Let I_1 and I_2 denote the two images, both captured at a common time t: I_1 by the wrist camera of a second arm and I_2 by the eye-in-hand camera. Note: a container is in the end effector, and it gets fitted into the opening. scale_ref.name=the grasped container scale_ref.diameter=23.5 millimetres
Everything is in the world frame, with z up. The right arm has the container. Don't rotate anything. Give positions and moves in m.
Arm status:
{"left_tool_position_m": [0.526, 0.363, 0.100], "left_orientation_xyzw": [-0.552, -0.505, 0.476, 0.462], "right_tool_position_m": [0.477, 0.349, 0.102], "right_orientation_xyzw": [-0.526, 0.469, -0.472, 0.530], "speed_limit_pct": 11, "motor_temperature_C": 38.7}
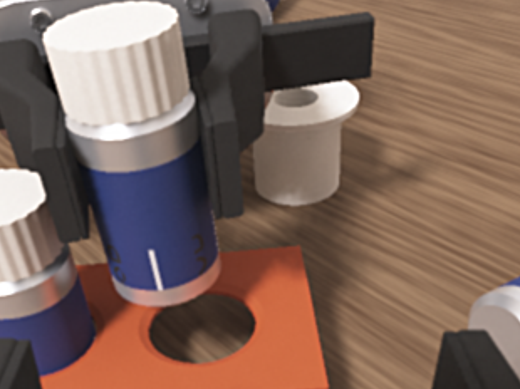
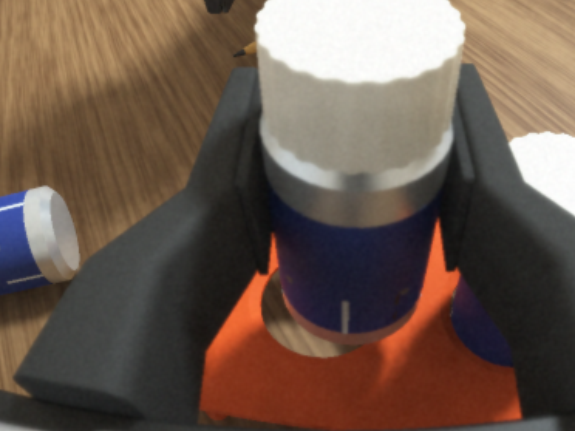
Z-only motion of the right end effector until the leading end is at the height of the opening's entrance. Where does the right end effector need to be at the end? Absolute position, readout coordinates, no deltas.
[0.477, 0.349, 0.092]

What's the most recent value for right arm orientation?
[-0.526, 0.469, -0.472, 0.530]

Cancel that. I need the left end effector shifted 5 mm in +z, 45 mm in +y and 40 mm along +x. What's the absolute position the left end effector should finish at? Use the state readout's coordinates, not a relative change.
[0.566, 0.408, 0.105]
